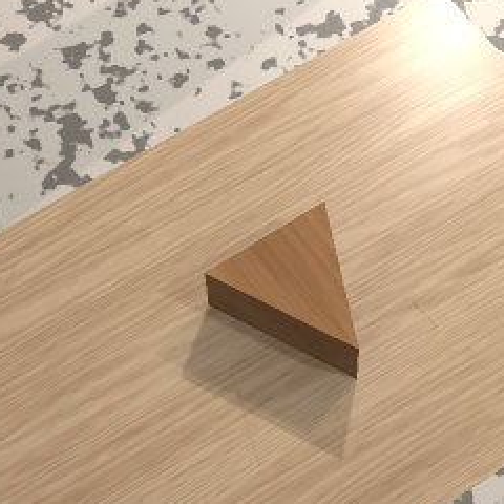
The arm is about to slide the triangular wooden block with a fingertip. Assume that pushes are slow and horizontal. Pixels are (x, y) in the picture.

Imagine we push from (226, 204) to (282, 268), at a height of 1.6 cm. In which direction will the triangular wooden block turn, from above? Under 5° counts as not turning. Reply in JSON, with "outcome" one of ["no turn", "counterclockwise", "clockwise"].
{"outcome": "no turn"}
